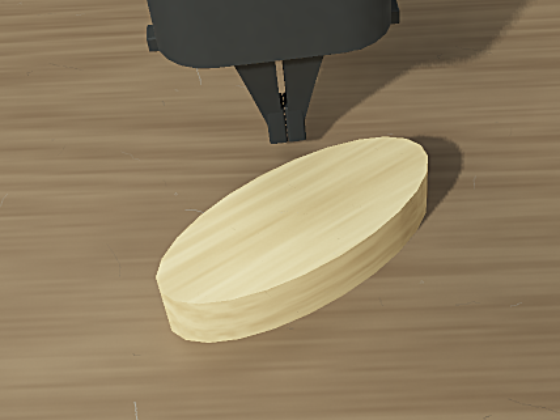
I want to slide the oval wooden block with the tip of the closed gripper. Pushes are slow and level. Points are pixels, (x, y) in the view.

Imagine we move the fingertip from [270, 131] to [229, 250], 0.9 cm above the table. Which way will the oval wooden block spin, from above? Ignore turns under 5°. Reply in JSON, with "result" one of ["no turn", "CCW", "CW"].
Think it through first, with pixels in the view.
In the view, it goes mostly down.
The center of mass is at [301, 234].
The push's line passes left of the center of mass.
Pushing down, left of the center of mass, turns it counterclockwise.
Answer: {"result": "CCW"}
